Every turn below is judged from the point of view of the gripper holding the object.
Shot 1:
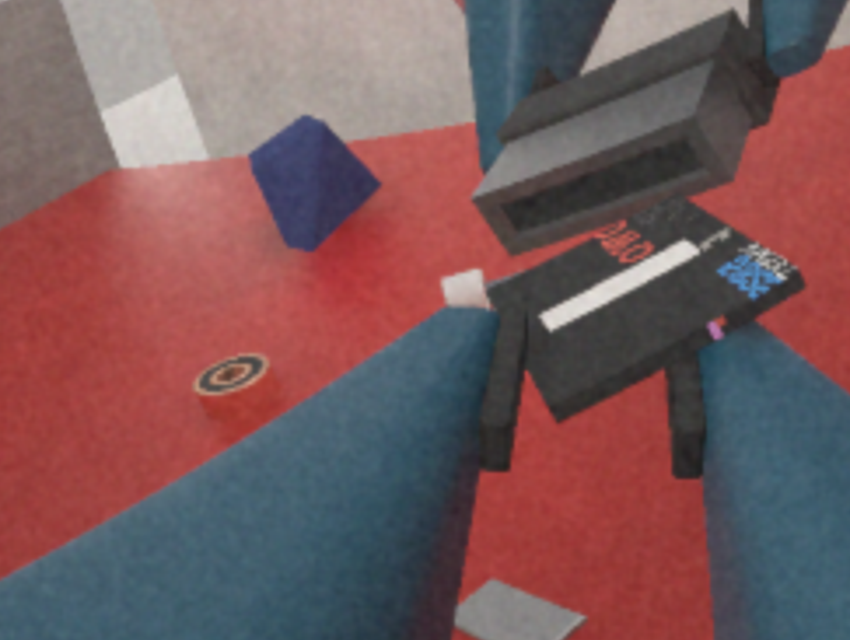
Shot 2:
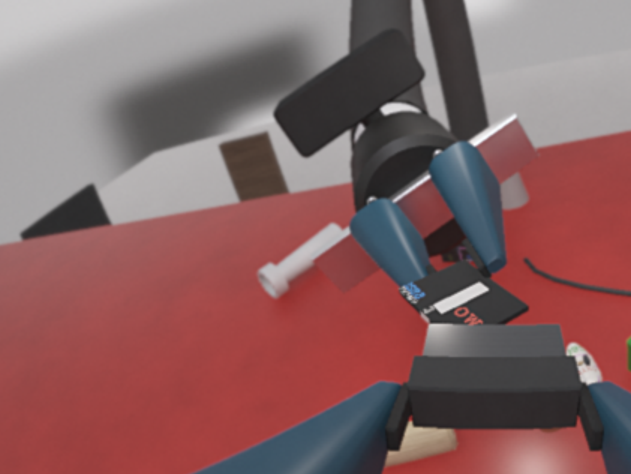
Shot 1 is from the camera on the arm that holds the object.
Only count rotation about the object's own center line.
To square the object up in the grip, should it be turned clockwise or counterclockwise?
Clockwise
